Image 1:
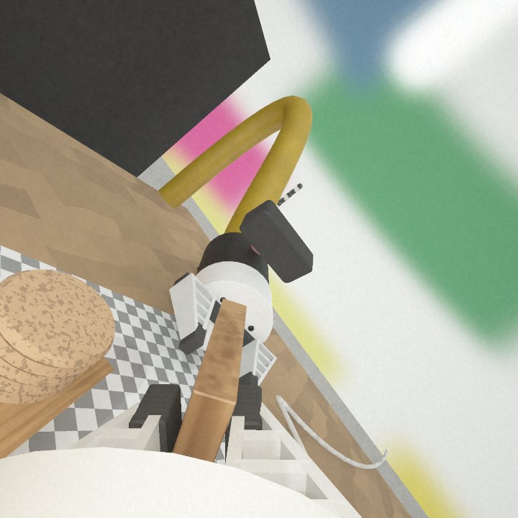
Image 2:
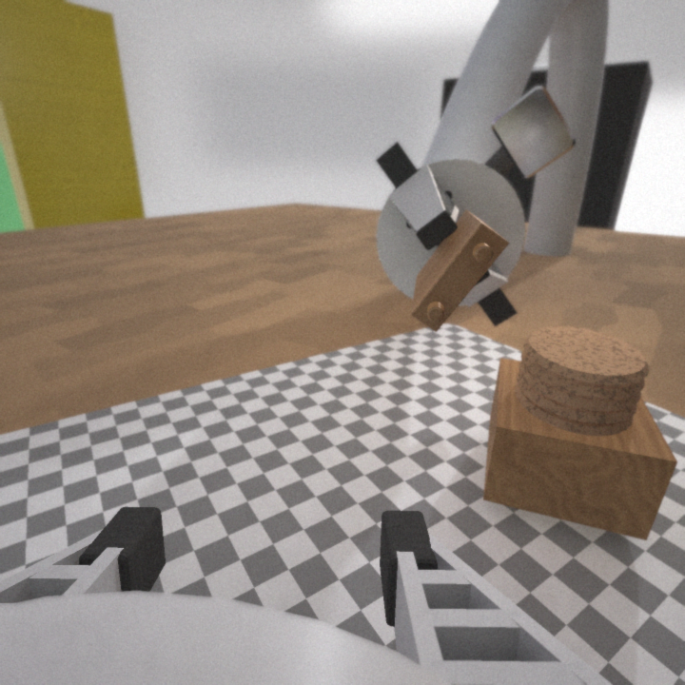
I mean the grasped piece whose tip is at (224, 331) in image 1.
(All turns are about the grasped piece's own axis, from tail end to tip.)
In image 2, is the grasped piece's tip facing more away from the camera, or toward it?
Toward
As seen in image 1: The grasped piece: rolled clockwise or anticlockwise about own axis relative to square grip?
Clockwise
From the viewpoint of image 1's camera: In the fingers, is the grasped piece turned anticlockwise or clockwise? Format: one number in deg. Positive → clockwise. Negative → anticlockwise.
18
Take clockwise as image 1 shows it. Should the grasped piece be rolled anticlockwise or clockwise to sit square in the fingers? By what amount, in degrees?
Anticlockwise, 18°
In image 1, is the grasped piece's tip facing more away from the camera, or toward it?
Away
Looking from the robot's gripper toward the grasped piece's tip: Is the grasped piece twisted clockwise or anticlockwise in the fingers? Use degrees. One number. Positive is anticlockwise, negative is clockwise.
-18
